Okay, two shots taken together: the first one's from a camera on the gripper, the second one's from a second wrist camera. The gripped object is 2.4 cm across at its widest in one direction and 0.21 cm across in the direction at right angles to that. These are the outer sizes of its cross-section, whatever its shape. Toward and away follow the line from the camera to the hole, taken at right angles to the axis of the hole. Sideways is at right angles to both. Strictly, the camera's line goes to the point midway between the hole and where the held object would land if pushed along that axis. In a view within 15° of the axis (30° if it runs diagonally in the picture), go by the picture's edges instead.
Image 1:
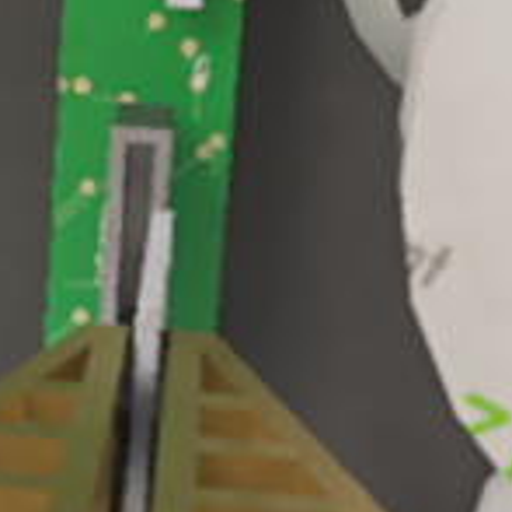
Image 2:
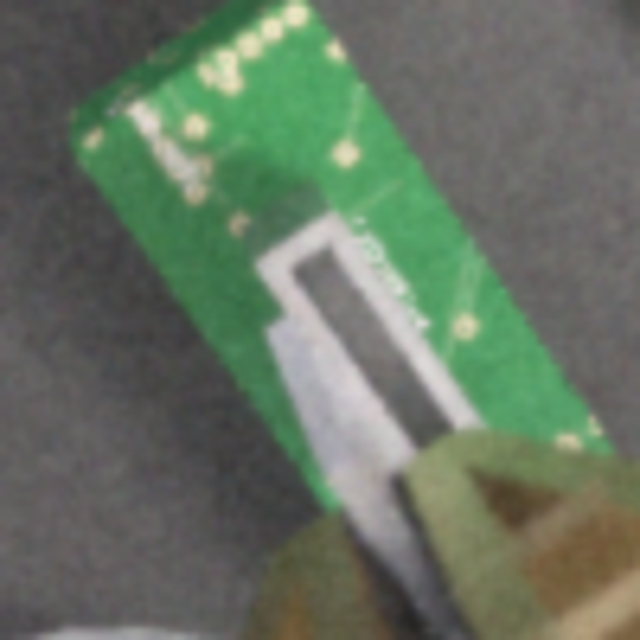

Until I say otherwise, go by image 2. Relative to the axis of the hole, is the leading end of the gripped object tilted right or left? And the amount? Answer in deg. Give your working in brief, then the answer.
Leading end at (377, 461)
30 mm back along its center line: (458, 629)
If it were straight, that would be at (458, 629)
The difference has a component of 0.0 px left
At about 18.37 px/mm, that's 0.0 / 18.37 = 0.0 mm
Its rear end leans asin(0.0 / 30) = 0° that way
So: 0°

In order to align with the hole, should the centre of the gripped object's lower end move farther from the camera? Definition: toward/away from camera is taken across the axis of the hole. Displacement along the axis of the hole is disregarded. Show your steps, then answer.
Image 2: leading end at (377, 461), hole at (401, 391)
Image 1: leading end at (155, 313), hole at (133, 245)
Let g be the gap along the axis, d the offset away from image 2's camera, and s the offset to the right in image 2
s ≈ -3.8 mm
In image 2 it looks 3.4 mm out along the axis: 0.31 g + 0.95 d + 0.03 s = 3.4
In image 1 it looks 7.1 mm out along the axis: 0.29 g - 0.96 d - 0.01 s = 7.1
Solving: g = 17.6 mm, d = -2.0 mm
So: Yes

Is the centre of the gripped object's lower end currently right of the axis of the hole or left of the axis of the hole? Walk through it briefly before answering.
Leading end at (377, 461), hole at (401, 391)
Gap along the axis ≈ 17.5 mm
Pushed straight in, it lands at (343, 391)
Its miss has a component of 51.1 px left
Scale that way ≈ 13.3 px/mm
Offset = 51.1 / 13.3 = 3.8 mm
So: Left
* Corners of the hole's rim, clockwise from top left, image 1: (126, 143), (154, 145), (140, 343), (113, 341)
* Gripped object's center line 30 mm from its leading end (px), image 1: (142, 412)
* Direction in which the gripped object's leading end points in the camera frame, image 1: [0.07, -0.33, 0.94]
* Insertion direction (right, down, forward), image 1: [0.07, -0.33, 0.94]
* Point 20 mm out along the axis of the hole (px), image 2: (448, 473)
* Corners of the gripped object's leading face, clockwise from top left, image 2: (265, 329), (291, 312), (487, 591), (462, 608)
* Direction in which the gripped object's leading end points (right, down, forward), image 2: [0.00, -0.17, 0.98]
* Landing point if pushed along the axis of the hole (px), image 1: (161, 267)

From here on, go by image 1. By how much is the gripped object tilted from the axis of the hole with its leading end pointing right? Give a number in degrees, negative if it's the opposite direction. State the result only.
0
